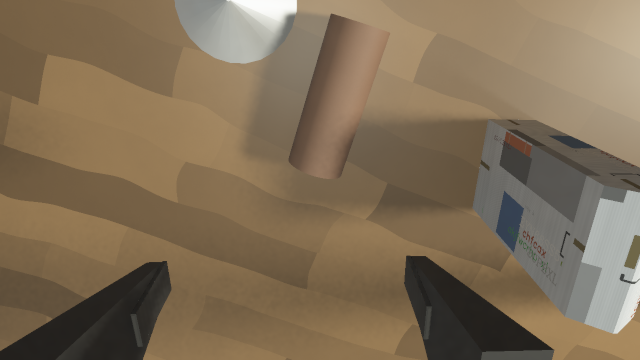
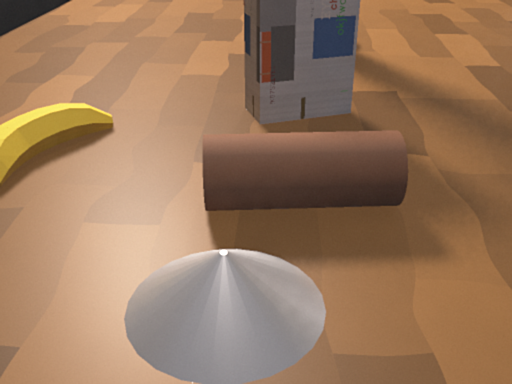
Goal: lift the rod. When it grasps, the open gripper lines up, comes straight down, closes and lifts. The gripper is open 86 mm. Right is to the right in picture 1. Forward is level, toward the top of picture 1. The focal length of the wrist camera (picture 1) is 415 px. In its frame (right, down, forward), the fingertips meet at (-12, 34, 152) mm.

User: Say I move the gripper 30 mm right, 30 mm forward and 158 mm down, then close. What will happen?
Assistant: It's held firmly, and lifts cleanly.

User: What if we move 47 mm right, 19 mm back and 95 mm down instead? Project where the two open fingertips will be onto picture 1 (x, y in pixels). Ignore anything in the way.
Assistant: (303, 208) and (447, 205)

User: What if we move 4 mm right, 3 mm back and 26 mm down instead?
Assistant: (199, 244) and (401, 240)
